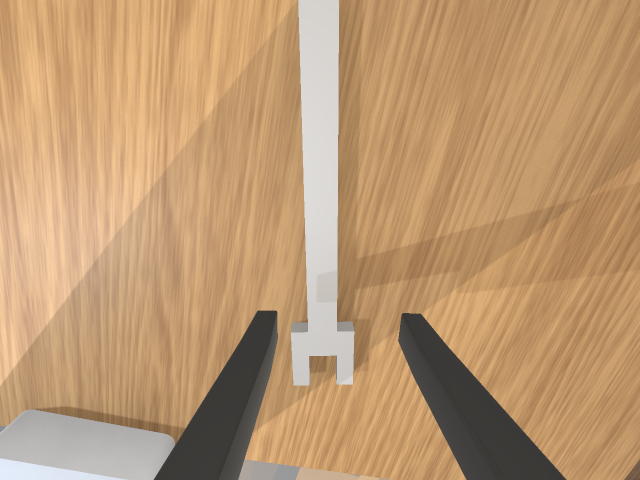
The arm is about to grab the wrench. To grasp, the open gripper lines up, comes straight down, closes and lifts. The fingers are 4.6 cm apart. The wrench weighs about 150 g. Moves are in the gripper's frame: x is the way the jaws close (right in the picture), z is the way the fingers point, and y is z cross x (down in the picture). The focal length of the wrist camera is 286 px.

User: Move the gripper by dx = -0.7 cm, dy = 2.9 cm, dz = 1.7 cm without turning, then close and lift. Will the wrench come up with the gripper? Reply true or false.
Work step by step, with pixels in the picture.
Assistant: Open fingertips: (268, 357) and (367, 359)
Their height above the table: 1.0 cm
Way in: clear.
Between the pads: nothing. They close 0.3 cm short of it.
Answer: false
